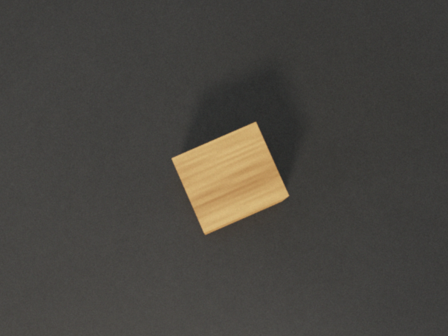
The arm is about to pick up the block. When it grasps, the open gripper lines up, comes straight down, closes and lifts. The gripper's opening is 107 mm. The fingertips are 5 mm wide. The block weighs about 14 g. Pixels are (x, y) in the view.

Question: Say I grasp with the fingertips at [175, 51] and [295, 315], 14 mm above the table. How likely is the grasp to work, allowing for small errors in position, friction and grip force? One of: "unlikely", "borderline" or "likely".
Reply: likely
